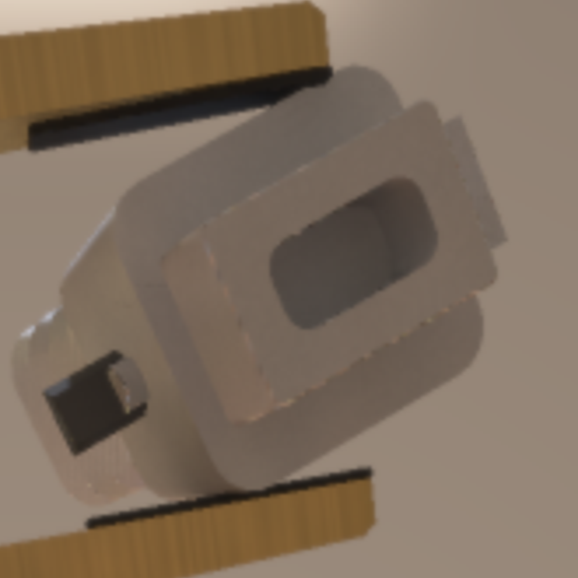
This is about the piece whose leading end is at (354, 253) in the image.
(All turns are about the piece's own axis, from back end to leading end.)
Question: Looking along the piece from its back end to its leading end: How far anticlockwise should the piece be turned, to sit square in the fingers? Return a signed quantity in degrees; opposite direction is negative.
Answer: +18
